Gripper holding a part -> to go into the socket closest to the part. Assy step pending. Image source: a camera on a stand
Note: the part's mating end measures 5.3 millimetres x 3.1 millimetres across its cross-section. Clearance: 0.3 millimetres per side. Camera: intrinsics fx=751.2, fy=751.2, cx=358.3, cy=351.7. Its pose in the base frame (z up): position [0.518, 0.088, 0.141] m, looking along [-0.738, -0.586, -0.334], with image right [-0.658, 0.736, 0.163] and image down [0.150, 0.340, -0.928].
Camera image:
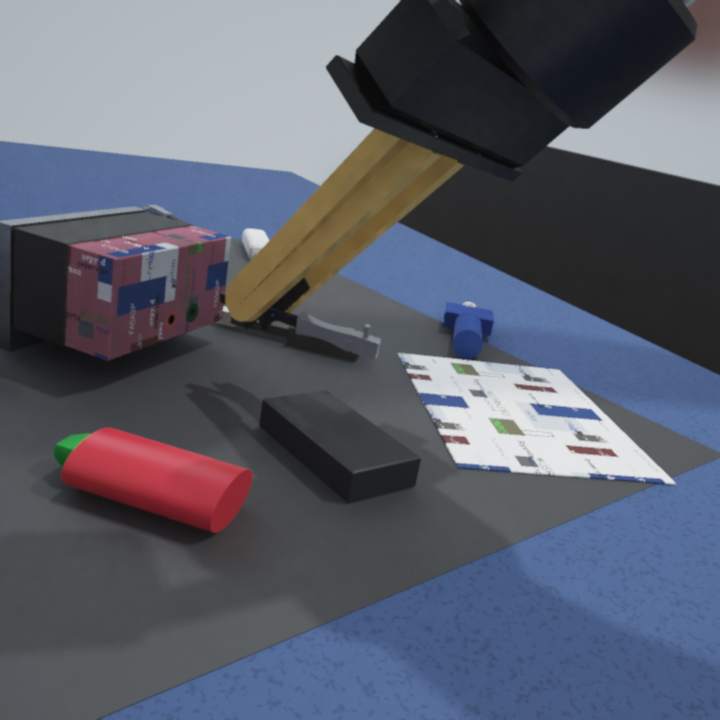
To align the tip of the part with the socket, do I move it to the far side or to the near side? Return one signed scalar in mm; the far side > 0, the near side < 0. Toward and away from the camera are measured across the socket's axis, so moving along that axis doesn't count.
-0.4
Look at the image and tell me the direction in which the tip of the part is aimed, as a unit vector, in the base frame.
[0.42, -0.90, 0.08]
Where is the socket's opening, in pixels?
[174, 284]
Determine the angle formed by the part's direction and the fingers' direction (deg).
57
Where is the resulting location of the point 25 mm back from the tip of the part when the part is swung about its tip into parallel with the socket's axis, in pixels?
[268, 310]
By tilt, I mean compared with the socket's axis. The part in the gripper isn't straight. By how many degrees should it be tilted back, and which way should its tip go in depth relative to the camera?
9°, tip away from the camera
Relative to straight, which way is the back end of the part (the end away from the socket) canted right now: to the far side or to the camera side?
Far side
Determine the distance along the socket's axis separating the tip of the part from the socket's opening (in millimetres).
25.8
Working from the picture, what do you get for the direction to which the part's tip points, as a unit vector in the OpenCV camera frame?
[-0.93, -0.32, 0.19]
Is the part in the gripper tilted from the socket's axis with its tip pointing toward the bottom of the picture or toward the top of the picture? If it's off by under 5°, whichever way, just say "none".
none
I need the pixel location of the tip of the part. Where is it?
[221, 296]
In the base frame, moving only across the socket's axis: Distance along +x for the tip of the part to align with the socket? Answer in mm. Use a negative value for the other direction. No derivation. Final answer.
+0.8
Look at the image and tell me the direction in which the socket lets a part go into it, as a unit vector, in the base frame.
[0.29, -0.96, 0.00]
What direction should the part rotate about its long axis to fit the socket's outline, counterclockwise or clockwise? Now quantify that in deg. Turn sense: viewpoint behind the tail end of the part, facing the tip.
Can't tell exactly from this view: probably between 24° clockwise and 12° counterclockwise. I'd look again from closer, or from another side.
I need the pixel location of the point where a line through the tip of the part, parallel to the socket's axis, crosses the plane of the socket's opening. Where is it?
[175, 281]
